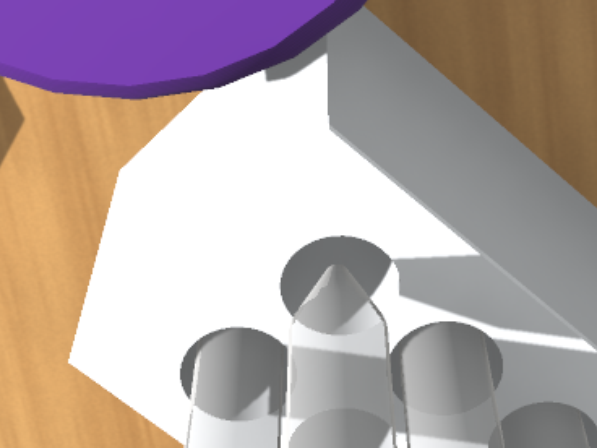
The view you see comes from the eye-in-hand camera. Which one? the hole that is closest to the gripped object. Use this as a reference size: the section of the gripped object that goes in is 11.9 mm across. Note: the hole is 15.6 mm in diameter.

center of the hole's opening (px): (340,286)
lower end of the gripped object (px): (336,273)
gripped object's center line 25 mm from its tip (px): (340,429)
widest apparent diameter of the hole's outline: 120 px
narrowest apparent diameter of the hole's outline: 99 px
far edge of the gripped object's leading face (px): (337,283)
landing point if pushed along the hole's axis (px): (336,268)

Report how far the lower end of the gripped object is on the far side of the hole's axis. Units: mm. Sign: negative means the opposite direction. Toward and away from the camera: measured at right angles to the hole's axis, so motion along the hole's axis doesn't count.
-3
